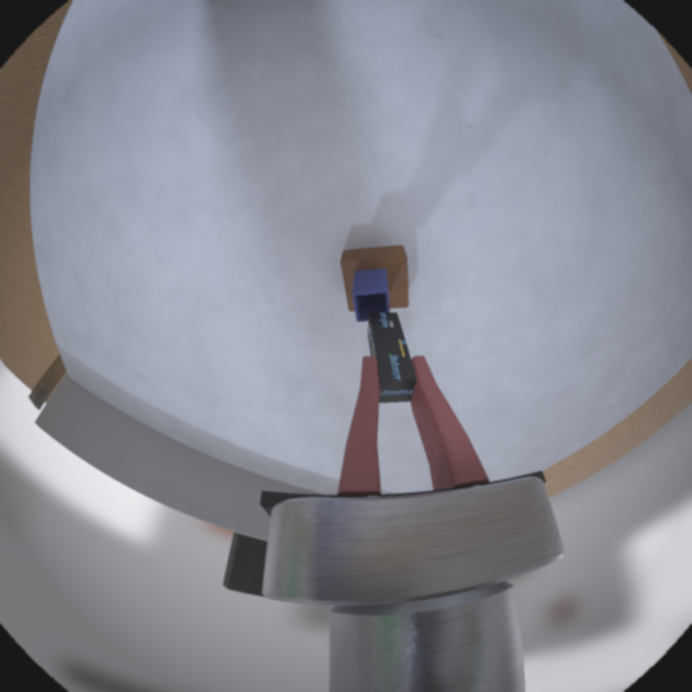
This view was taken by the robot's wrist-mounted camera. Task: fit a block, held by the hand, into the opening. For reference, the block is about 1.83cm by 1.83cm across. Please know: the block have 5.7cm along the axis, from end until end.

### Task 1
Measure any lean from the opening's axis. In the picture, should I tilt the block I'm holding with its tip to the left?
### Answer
No
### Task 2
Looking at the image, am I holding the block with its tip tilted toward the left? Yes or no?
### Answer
Yes
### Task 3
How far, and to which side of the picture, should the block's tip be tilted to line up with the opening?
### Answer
5.9° to the right
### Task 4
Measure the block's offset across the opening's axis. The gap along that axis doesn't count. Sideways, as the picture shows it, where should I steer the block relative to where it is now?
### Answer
Further left
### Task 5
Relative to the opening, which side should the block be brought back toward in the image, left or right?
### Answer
Left
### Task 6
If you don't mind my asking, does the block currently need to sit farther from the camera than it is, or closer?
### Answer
closer
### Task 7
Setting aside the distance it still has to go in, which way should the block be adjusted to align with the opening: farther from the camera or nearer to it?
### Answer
Nearer
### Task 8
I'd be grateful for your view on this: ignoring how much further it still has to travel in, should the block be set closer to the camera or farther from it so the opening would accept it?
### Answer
closer
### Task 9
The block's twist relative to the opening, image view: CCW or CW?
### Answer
CW
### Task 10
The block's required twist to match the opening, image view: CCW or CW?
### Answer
CCW
